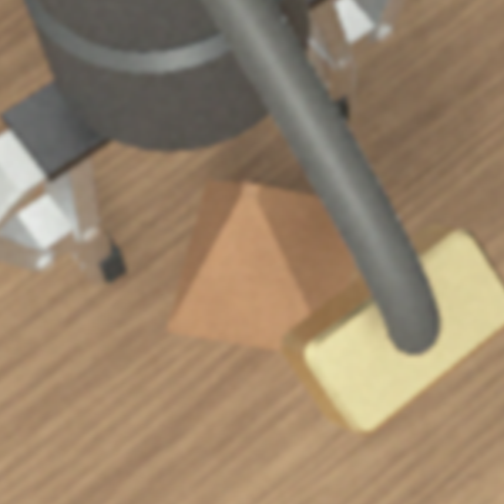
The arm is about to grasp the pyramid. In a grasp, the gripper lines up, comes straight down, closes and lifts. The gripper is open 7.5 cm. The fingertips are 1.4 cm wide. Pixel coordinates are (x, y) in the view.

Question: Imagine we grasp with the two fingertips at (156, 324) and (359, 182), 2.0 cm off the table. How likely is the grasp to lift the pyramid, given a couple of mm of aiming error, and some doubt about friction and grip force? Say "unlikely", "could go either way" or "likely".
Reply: could go either way
